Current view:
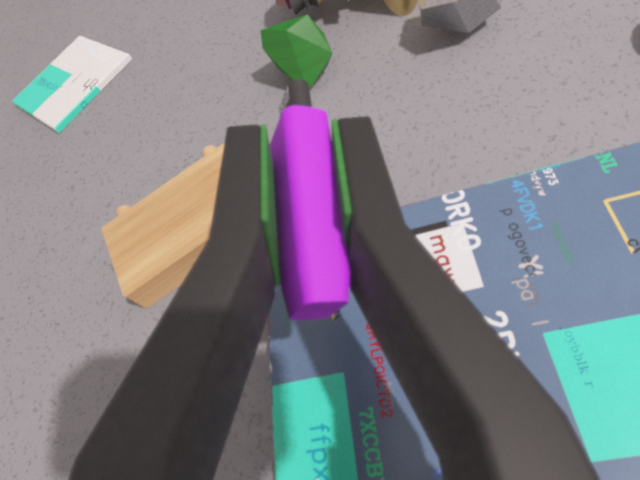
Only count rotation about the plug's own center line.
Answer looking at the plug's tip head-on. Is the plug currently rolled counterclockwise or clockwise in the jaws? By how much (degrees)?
Counterclockwise, 19°
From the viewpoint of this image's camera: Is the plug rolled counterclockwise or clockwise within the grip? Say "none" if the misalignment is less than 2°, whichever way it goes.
Clockwise
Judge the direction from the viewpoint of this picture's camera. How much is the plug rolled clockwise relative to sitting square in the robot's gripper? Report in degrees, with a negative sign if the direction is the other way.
19
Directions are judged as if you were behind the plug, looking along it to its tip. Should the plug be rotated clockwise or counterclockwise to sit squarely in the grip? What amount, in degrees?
Counterclockwise, 19°
